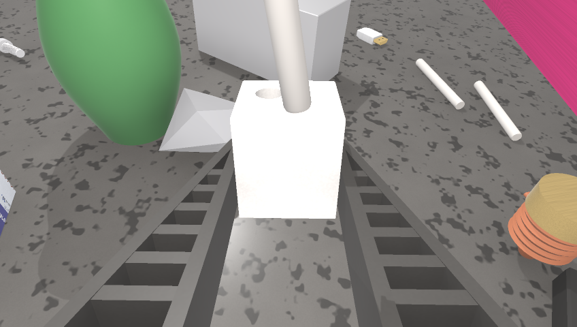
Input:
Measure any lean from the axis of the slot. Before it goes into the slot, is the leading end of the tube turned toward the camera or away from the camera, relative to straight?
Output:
away

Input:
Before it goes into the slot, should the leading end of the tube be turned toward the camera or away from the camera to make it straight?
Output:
toward

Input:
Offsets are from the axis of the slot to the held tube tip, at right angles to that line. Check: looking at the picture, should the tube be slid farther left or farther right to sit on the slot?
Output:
Farther left

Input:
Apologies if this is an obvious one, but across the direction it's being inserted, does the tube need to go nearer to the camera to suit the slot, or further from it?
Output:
further

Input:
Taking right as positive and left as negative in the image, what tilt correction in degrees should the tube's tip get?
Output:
-9°

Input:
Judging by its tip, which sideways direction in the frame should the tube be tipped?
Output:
Left
